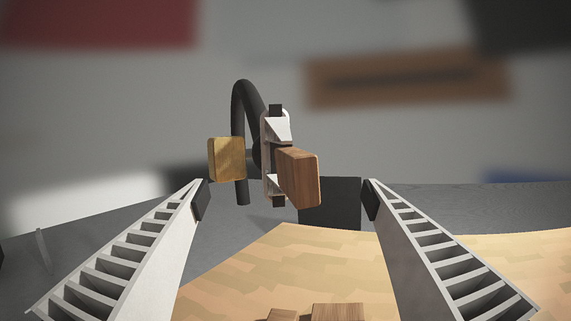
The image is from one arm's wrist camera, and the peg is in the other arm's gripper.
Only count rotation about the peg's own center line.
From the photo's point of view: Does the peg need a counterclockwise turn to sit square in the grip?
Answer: No
